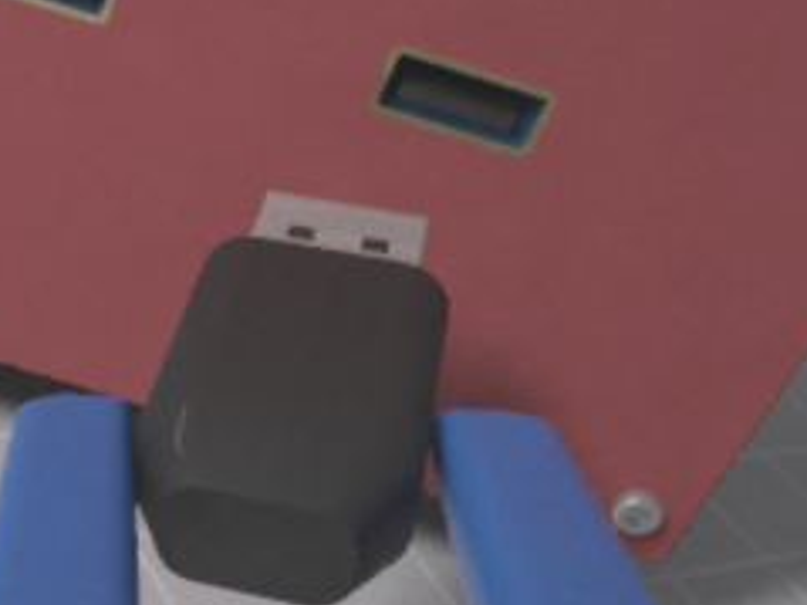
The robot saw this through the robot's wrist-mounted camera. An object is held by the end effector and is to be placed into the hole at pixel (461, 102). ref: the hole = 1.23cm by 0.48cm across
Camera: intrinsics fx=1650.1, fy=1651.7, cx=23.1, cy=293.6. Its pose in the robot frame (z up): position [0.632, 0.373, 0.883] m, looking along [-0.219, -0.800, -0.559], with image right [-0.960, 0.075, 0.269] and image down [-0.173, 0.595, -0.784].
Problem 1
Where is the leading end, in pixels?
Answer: (344, 229)
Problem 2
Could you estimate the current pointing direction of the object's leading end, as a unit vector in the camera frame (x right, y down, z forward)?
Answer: [0.29, -0.50, 0.82]
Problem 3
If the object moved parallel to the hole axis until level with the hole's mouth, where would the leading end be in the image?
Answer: (339, 152)
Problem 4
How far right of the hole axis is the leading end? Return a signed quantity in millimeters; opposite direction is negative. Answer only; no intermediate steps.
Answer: -9.9
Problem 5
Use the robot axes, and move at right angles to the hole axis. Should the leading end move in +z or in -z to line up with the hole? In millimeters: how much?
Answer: +z, 7.4 mm
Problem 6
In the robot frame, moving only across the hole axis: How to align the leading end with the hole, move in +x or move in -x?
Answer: -x
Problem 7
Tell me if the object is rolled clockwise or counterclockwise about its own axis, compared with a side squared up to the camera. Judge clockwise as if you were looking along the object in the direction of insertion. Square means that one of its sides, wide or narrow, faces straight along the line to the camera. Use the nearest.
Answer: counterclockwise
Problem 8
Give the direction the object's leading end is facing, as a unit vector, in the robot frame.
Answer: [-0.37, -0.93, 0.01]
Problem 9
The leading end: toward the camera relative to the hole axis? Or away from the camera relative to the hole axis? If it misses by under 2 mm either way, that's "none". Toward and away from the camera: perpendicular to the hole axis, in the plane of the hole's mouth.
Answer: away
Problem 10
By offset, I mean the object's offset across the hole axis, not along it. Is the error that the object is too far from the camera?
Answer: Yes
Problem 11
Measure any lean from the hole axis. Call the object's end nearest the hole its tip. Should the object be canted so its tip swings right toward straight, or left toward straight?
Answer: Left
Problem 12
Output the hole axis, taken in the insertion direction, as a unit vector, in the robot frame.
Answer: [-0.21, -0.98, 0.00]
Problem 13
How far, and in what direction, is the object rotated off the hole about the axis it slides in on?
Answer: 14 degrees counterclockwise
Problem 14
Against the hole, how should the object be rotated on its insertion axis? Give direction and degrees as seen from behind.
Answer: Clockwise 14°
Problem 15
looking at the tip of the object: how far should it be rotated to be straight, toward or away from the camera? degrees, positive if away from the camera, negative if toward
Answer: -4°
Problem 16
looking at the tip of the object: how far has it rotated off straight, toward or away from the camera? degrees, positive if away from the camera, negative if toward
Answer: +4°
